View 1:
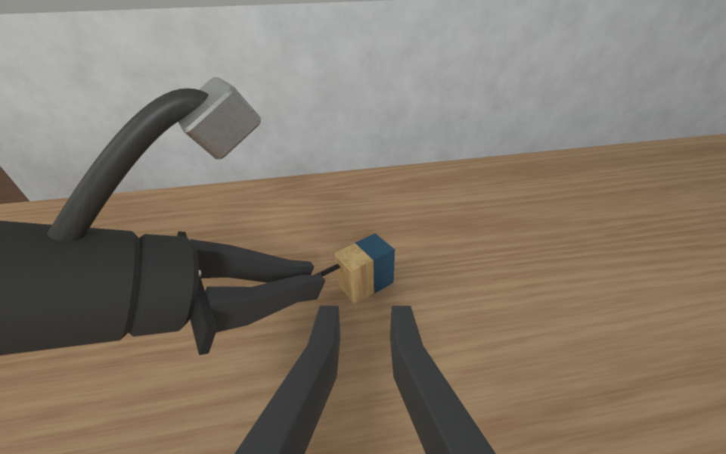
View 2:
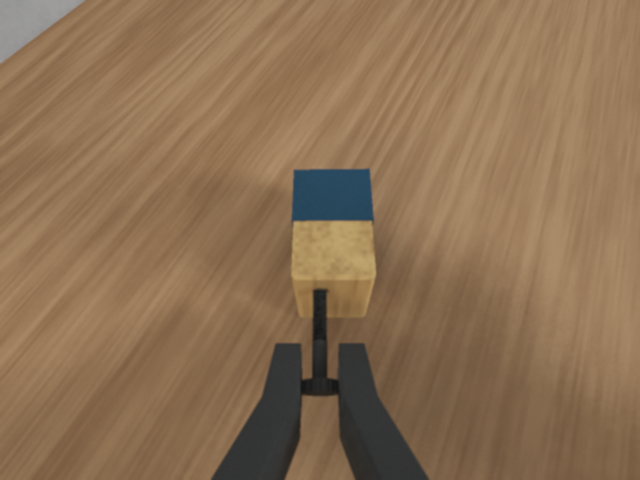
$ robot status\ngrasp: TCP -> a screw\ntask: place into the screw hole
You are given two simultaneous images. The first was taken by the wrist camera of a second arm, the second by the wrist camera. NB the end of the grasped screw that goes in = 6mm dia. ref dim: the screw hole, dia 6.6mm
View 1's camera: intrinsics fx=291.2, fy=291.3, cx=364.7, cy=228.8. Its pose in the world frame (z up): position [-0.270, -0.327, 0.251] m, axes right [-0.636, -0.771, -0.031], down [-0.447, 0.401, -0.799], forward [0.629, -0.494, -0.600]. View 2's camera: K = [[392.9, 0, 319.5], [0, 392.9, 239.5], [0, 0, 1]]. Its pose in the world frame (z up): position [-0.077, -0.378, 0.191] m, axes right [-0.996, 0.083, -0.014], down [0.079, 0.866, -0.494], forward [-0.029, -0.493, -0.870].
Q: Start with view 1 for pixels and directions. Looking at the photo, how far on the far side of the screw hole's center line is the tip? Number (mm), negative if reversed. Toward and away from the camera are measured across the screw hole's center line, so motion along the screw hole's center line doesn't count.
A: -3.2
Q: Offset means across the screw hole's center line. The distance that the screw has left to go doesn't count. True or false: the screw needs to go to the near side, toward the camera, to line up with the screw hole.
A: False
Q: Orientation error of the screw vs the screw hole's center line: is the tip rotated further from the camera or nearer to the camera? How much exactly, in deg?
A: 0°
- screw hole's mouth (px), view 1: [340, 268]
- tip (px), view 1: [338, 265]
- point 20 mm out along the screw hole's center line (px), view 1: [323, 277]
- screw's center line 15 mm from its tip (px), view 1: [325, 272]
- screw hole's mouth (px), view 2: [320, 291]
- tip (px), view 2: [319, 291]
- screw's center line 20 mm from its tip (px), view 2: [319, 339]
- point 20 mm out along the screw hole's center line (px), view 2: [321, 338]
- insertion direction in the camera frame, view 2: [0.00, -0.87, 0.49]
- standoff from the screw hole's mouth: 1.8 mm
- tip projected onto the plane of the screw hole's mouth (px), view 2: [319, 287]
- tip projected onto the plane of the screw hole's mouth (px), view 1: [340, 265]
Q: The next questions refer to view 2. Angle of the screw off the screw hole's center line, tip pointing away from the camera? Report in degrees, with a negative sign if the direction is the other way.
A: 0
